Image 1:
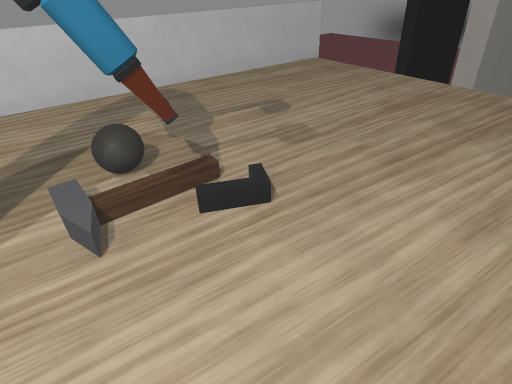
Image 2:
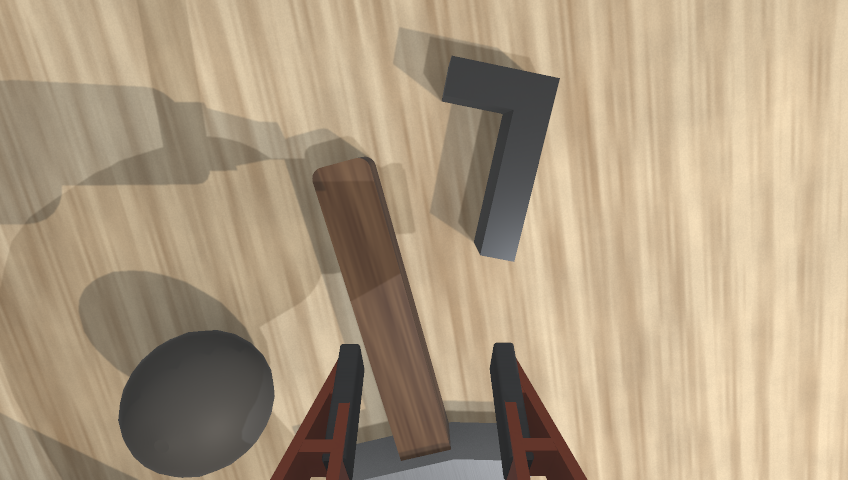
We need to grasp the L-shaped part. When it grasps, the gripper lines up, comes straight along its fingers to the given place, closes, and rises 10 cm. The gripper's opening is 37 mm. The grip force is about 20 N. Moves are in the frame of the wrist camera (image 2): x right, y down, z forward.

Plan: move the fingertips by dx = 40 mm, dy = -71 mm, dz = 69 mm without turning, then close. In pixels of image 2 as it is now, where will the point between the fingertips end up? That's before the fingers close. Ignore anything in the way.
(514, 156)

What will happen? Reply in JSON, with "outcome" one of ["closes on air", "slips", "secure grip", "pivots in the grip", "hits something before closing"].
{"outcome": "secure grip"}

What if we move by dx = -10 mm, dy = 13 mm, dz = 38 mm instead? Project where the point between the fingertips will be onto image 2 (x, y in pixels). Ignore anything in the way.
(398, 363)

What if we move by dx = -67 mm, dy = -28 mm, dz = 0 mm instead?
(194, 259)
